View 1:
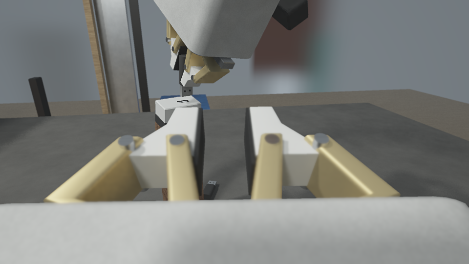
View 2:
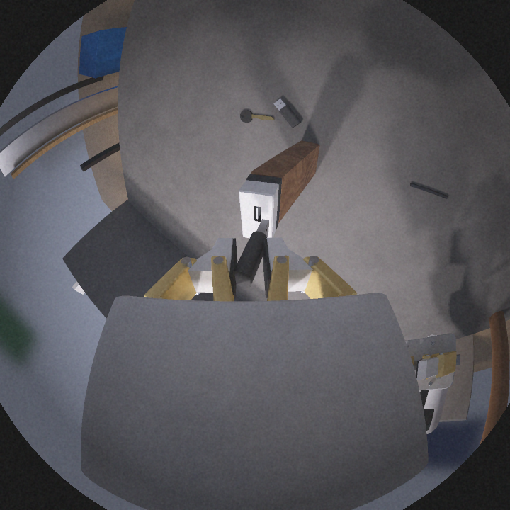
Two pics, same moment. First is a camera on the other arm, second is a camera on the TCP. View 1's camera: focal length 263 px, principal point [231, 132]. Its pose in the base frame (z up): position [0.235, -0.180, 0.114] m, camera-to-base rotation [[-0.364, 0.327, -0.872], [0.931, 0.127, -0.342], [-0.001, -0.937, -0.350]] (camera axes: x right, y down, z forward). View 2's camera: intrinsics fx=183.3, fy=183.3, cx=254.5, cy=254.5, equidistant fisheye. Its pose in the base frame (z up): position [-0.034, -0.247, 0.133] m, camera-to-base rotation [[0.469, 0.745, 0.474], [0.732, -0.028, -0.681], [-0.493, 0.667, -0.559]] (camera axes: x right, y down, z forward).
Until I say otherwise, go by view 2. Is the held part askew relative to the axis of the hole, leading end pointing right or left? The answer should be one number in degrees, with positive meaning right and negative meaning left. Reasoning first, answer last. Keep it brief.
Leading end at [265, 226]
30 mm back along its center line: [248, 264]
If it were straight, that would be at [250, 263]
The difference has a component of 1.2 px left
At about 1.96 px/mm, that's 1.2 / 1.96 = 0.6 mm
Its tail end leans asin(0.6 / 30) = 1° that way, so its leading end points right
Answer: 1
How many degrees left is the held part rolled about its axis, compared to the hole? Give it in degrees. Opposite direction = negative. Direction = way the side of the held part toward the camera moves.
-1
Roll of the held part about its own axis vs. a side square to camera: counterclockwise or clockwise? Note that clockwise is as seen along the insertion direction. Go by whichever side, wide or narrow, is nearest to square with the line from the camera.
Counterclockwise
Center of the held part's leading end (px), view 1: [186, 95]
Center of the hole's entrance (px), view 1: [183, 101]
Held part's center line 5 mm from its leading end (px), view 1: [186, 90]
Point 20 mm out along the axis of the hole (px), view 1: [183, 83]
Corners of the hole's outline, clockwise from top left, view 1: [176, 101], [187, 99], [189, 101], [178, 103]
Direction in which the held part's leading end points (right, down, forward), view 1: [-0.10, 0.86, 0.50]
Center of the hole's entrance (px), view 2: [257, 214]
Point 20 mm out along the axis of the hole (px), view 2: [248, 233]
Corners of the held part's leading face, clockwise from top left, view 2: [262, 218], [269, 220], [268, 234], [261, 232]
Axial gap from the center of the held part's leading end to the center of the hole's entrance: 10.1 mm
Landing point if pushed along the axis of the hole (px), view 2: [269, 217]
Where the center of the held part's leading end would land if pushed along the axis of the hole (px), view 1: [185, 104]
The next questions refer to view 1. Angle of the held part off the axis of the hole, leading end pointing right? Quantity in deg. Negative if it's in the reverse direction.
2
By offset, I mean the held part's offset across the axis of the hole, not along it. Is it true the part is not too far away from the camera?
Yes
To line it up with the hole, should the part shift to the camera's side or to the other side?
the other side
